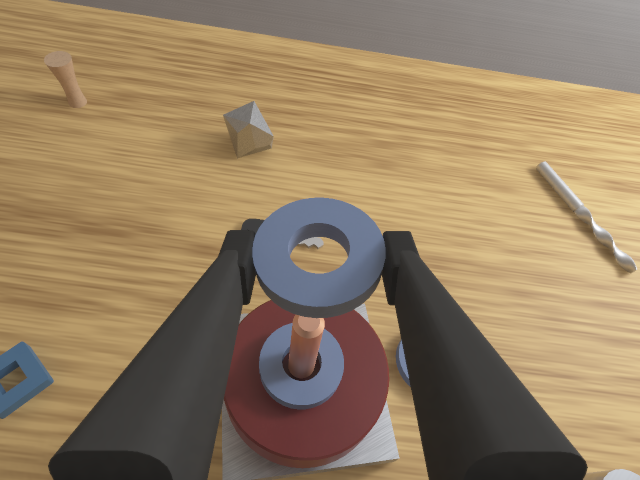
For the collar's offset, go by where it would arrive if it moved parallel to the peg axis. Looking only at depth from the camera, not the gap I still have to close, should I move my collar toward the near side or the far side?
Toward the near side.

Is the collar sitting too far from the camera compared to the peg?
Yes

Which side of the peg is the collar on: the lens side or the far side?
the far side

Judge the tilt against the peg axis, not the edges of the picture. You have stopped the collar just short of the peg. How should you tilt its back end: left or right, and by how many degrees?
Right, 5°
